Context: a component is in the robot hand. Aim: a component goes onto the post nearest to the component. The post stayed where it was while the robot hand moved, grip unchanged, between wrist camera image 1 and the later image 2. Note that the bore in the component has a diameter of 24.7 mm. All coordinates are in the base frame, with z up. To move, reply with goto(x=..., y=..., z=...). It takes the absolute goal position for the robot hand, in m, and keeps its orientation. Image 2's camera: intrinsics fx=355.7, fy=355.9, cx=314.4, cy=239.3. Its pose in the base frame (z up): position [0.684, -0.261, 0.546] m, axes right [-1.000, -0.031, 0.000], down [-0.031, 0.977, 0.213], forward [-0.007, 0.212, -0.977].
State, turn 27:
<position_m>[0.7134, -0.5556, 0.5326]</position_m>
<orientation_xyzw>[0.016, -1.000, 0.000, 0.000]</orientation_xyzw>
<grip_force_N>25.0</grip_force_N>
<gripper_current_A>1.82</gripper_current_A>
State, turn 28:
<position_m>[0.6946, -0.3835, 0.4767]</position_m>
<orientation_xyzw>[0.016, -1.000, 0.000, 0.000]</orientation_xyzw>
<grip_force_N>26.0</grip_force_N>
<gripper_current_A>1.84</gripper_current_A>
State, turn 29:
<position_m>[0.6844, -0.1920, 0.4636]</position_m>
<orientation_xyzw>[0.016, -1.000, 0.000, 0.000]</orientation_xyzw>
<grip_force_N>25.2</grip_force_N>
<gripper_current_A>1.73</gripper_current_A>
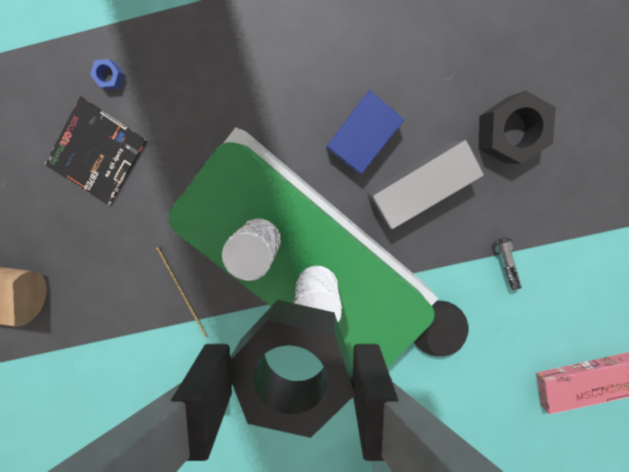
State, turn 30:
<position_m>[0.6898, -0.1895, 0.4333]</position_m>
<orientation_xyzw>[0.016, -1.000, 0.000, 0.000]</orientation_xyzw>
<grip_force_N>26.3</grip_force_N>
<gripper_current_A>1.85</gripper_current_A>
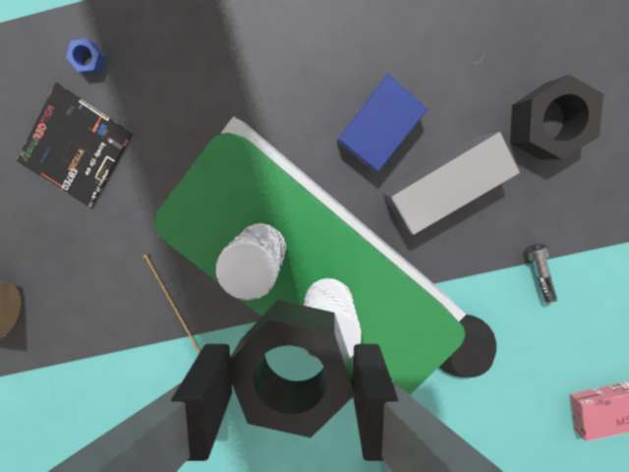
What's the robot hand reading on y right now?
-0.1895 m
